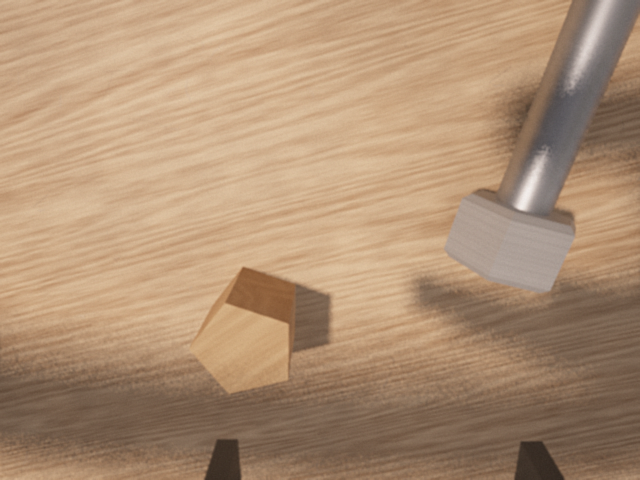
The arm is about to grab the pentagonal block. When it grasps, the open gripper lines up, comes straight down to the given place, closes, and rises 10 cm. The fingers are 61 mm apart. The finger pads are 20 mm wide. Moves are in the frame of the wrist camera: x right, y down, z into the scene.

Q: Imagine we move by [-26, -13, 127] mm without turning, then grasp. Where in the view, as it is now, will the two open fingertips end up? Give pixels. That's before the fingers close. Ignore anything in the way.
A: [234, 317] and [352, 317]

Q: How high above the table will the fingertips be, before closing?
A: 14 mm

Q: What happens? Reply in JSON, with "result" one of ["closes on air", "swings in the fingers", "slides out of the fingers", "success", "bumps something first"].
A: {"result": "bumps something first"}

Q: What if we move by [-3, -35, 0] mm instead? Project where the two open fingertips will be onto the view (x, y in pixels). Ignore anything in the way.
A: [229, 319] and [502, 319]

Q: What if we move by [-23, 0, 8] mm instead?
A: [153, 457] and [406, 459]

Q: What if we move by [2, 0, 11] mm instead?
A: [255, 450] and [502, 452]

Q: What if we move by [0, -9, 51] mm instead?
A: [267, 368] and [447, 369]

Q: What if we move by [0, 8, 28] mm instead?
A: [258, 450] and [471, 452]

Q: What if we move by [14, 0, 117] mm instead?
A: [311, 347] and [436, 347]
